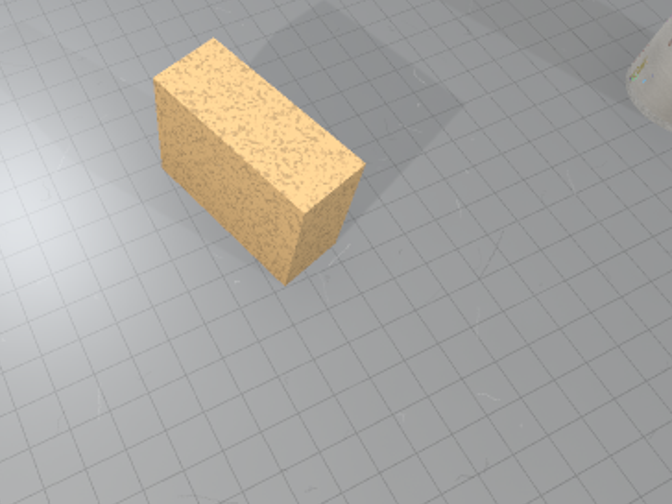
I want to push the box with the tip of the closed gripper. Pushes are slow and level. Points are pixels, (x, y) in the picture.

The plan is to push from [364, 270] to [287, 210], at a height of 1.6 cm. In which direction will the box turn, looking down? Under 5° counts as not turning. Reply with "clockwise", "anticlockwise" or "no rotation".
no rotation
